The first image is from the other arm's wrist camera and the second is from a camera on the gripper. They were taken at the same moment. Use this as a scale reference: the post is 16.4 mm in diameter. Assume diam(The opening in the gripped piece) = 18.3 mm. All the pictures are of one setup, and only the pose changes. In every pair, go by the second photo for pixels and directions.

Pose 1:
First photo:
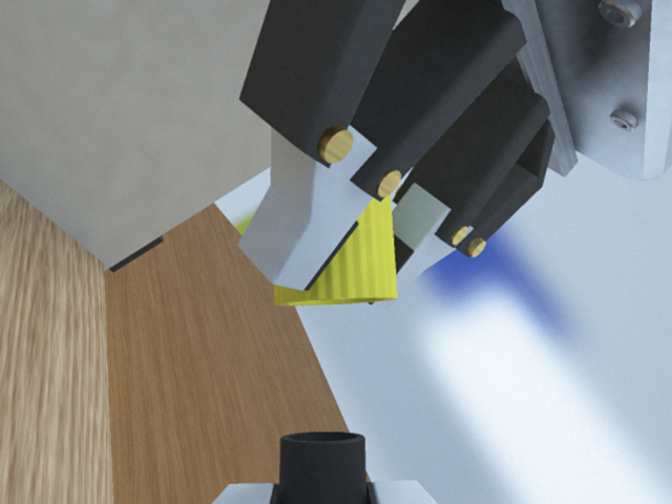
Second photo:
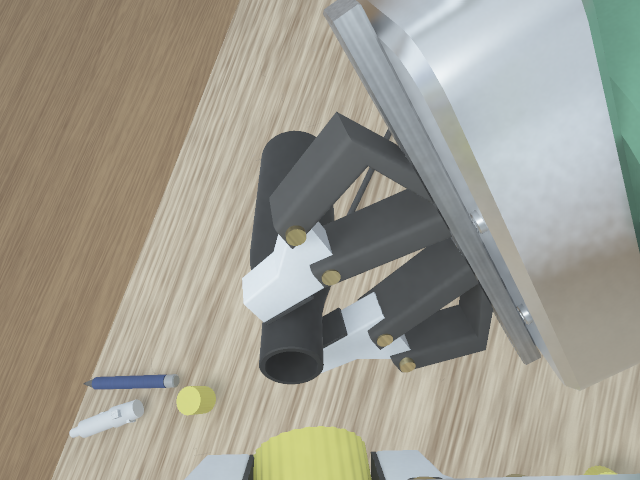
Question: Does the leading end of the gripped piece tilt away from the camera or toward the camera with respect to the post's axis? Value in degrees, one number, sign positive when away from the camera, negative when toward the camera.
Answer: 0
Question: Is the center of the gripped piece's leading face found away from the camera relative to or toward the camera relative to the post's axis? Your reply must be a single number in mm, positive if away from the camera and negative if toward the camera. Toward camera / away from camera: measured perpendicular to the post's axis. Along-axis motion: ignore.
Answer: -6.0
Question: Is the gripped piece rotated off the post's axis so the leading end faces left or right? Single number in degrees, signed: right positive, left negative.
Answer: -5
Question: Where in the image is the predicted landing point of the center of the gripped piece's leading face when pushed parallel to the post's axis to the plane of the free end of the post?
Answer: (308, 353)

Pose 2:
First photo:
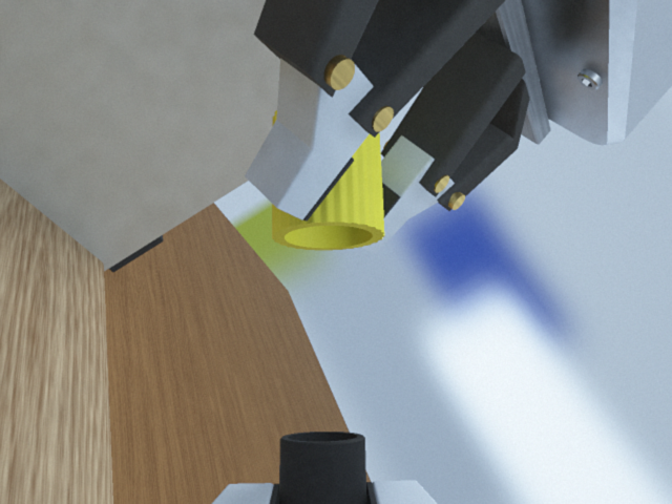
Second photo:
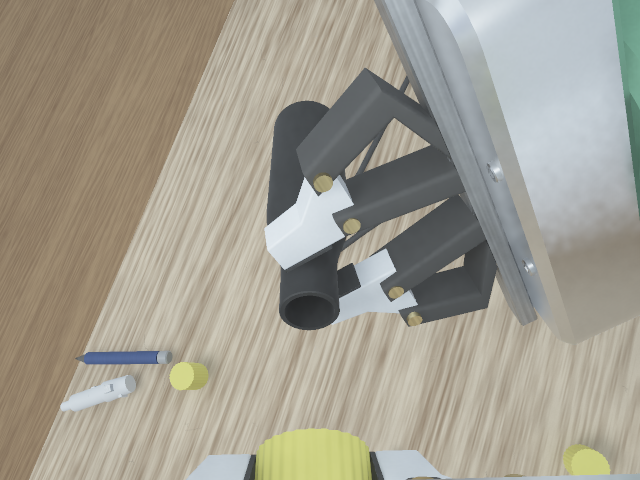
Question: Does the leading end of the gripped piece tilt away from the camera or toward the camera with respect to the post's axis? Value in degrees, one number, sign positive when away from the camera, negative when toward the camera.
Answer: -1
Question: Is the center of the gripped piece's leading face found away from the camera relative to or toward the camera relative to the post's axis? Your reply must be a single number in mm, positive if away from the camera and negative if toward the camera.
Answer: -1.9
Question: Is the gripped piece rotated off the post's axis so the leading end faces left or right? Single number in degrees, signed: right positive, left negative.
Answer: 0
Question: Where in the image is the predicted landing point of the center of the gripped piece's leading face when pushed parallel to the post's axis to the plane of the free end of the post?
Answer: (310, 307)

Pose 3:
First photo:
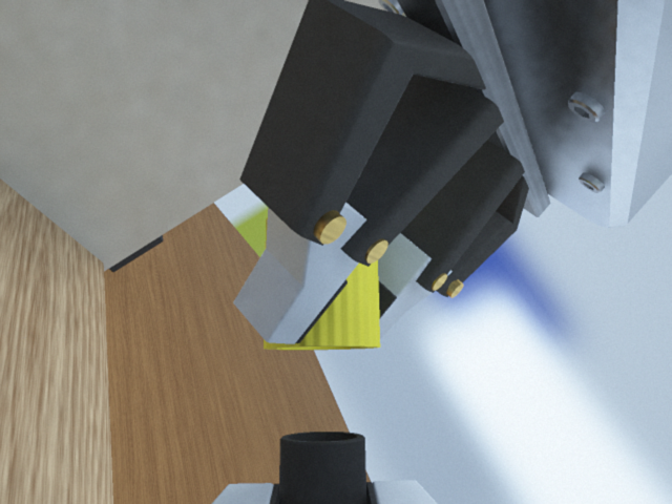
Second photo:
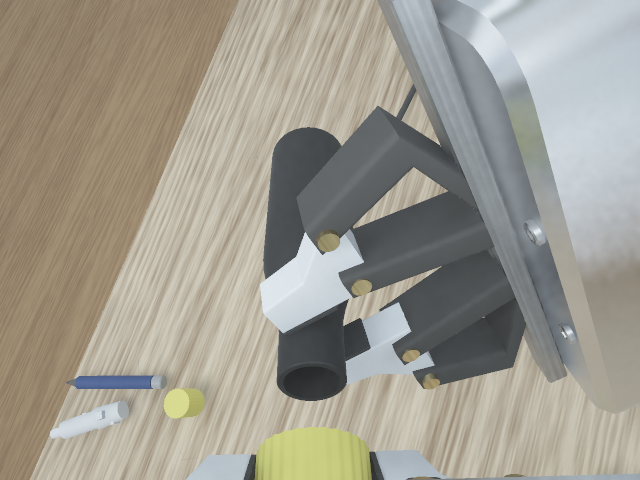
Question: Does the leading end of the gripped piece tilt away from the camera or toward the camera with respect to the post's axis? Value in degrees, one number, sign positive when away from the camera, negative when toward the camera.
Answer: 0
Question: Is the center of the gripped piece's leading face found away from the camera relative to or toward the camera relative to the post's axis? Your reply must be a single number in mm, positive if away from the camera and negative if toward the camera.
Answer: 0.0
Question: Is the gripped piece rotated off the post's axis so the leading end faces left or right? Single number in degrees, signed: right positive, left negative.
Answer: 0
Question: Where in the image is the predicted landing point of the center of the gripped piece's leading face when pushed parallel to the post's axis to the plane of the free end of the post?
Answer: (311, 383)

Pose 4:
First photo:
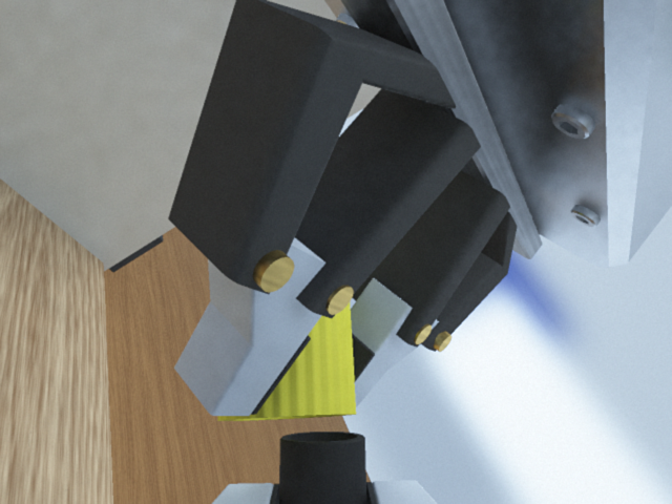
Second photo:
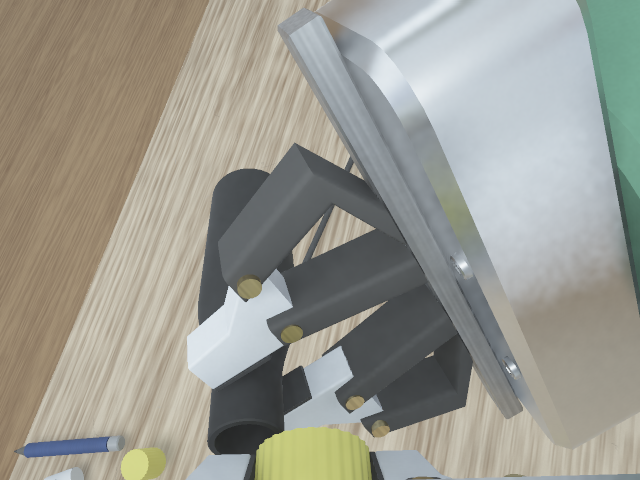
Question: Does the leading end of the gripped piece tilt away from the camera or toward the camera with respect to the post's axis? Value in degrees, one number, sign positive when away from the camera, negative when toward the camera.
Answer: -5
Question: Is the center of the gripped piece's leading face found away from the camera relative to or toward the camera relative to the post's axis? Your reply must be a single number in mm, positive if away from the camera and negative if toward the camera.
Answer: -1.3
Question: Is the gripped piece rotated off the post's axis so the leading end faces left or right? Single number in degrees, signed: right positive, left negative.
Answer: 5
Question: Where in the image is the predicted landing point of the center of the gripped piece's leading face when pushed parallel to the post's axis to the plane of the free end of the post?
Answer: (310, 433)

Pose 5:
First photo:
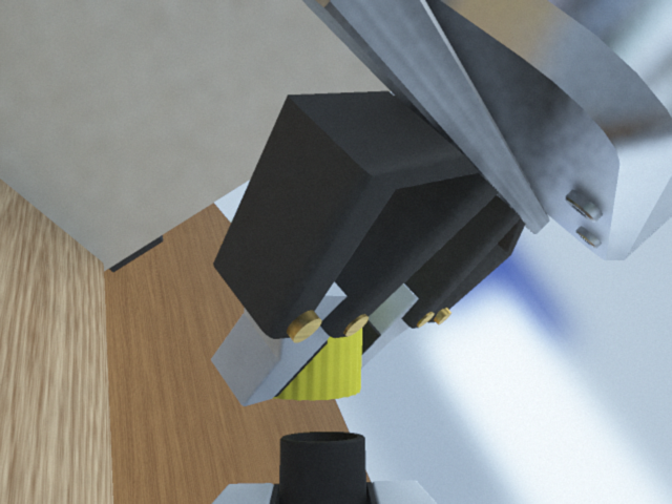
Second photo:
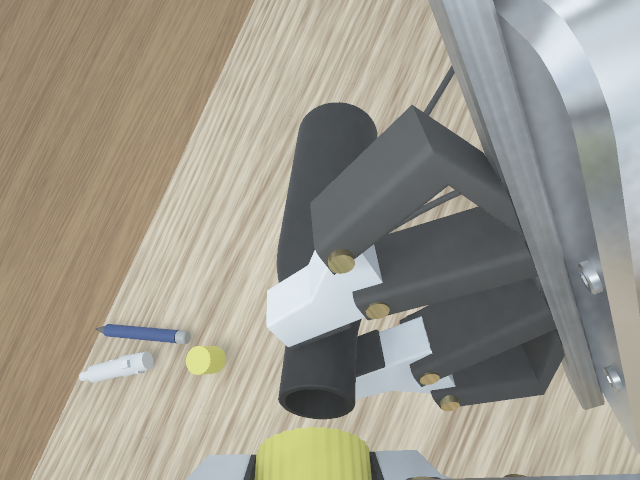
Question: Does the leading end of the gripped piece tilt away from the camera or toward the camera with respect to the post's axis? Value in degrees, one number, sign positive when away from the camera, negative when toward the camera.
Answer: 6
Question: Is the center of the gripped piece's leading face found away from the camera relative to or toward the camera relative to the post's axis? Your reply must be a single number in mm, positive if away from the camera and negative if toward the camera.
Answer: 4.5
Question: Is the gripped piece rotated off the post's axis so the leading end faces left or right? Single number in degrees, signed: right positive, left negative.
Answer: -5
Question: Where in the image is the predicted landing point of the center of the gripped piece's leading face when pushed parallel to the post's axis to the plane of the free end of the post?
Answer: (316, 412)
